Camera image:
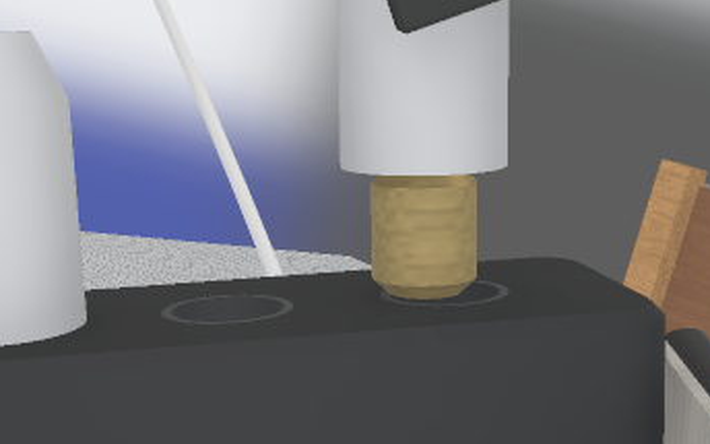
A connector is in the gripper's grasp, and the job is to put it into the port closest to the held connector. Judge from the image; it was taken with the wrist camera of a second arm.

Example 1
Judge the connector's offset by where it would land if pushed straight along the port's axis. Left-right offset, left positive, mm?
2.2 mm

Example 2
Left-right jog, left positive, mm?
-2.2 mm

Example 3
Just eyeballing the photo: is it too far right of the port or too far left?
It's too far left.
